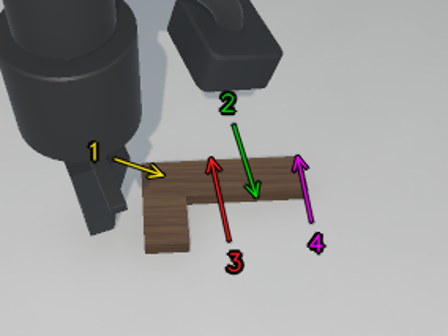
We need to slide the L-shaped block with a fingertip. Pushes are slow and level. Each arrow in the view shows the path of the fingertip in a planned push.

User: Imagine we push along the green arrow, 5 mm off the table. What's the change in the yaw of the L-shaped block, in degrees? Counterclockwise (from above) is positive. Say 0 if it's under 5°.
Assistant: -30
